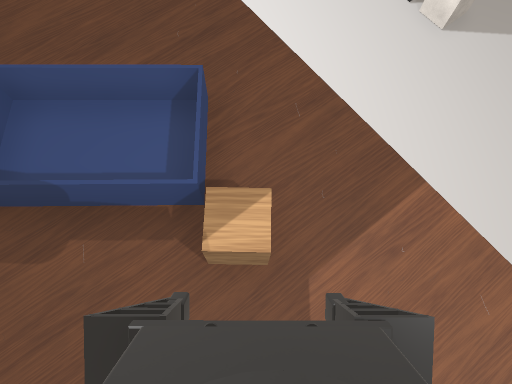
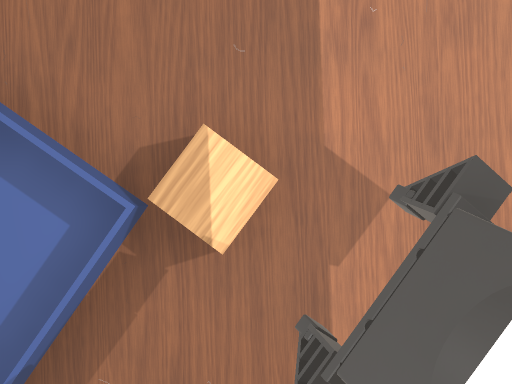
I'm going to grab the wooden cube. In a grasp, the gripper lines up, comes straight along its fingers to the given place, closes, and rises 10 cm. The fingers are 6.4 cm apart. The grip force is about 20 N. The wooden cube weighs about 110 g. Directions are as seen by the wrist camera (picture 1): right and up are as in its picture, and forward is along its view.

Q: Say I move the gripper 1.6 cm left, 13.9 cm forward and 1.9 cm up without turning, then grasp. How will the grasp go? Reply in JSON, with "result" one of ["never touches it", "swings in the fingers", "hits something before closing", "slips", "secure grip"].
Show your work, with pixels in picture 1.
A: Open fingertips: (200, 231) and (275, 232)
Their height above the table: 4.4 cm
Way in: clear.
The fingers overlap it by 1.6 cm from their tips.
Width at the pads: 5.5 cm
Once gripped, the pads press on it head-on.
Weight: about 110 g
Center of mass: (238, 227)
The pads can hold that.
Answer: {"result": "secure grip"}

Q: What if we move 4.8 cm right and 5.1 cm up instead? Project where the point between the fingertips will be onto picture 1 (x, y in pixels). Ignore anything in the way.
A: (358, 197)

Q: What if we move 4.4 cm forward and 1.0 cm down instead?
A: (257, 300)
